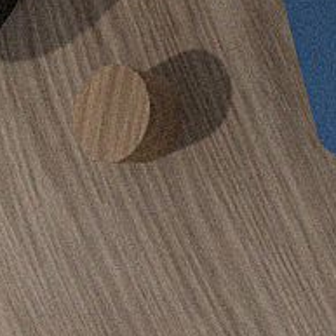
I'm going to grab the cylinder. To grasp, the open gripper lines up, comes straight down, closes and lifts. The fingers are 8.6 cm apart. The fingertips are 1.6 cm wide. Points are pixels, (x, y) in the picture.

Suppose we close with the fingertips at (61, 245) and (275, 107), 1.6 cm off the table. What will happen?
The fingers miss it, and close on air.
